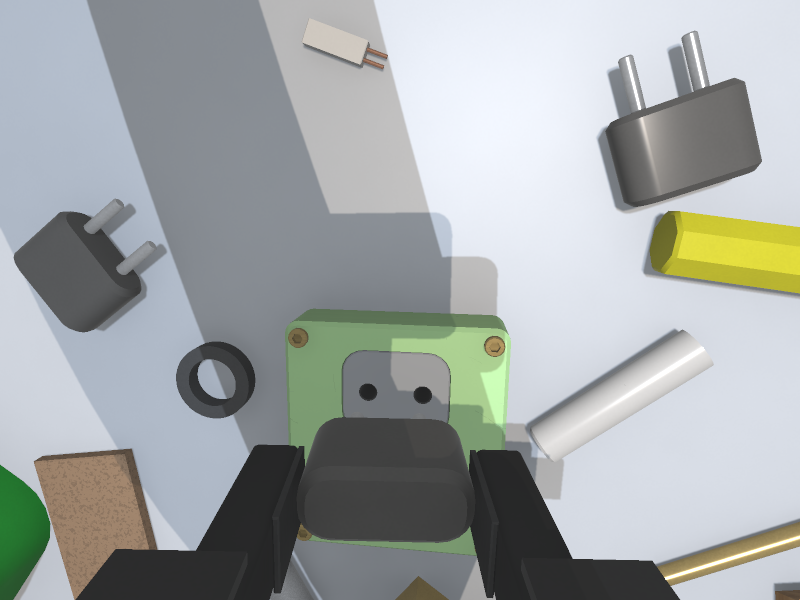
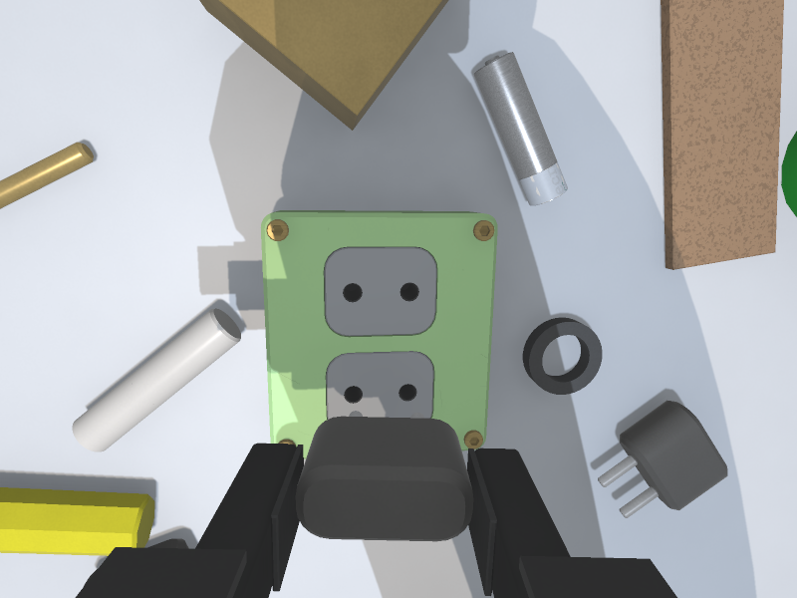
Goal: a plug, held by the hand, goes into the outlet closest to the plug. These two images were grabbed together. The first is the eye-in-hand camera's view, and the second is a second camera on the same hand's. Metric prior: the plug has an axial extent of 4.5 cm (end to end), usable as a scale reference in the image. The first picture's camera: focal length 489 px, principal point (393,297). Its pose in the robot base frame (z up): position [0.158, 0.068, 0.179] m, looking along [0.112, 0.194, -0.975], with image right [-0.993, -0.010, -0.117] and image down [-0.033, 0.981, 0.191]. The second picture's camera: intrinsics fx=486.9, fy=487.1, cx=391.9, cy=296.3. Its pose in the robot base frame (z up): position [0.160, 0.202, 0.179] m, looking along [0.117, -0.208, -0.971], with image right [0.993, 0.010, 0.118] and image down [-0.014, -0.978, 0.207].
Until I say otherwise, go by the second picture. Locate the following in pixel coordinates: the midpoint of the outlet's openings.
(380,393)
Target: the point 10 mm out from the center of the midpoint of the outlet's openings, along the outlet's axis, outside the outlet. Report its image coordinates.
(383,405)
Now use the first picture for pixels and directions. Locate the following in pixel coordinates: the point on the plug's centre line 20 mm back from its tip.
(387,451)
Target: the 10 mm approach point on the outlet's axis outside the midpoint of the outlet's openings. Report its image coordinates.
(391,405)
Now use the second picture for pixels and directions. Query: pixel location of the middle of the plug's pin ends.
(386,417)
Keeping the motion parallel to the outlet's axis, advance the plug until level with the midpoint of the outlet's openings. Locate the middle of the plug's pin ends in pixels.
(380,392)
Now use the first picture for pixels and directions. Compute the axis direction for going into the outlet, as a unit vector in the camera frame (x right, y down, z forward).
[0.12, -0.19, 0.97]
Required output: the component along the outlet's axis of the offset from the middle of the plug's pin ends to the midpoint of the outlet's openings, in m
0.019
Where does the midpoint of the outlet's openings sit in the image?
(395,393)
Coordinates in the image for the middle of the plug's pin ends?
(388,418)
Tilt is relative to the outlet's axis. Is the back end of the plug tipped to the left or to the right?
right
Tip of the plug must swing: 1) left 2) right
2
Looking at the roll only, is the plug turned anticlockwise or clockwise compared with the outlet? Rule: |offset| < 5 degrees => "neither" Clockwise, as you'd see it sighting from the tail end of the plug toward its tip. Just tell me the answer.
neither
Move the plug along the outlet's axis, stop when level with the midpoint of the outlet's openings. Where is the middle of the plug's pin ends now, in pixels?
(395,394)
